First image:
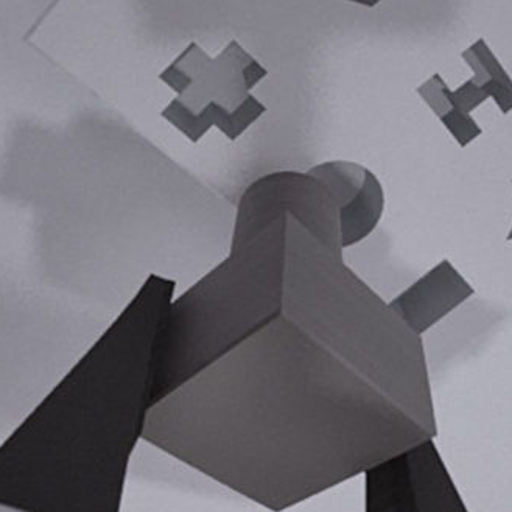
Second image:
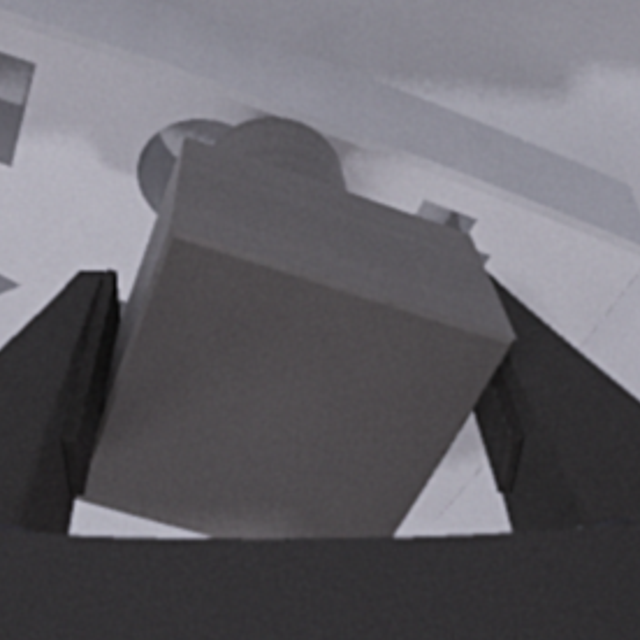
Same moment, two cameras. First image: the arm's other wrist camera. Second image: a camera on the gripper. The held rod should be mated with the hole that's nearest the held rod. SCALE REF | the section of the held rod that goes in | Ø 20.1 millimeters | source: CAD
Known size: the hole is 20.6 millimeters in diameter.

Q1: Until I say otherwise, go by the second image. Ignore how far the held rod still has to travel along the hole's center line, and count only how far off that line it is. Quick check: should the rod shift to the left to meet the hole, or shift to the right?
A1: It should shift to the left.

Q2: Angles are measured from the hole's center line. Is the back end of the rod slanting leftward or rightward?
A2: It slants rightward.

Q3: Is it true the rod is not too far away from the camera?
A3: Yes

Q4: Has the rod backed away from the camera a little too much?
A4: No

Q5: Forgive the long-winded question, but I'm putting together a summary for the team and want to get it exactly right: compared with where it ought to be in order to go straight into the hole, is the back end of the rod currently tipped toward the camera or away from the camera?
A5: Toward

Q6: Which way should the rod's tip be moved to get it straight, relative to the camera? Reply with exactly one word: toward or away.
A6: toward
